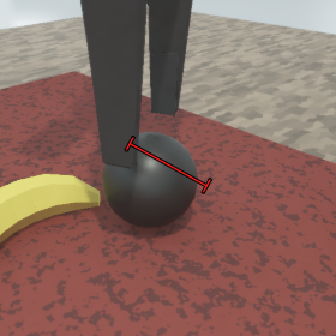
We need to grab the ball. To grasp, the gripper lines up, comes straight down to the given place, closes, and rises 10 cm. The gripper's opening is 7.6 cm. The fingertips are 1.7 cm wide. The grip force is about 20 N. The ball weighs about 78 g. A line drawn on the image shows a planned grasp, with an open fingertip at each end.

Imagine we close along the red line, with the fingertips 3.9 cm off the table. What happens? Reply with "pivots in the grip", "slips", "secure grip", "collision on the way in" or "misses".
secure grip
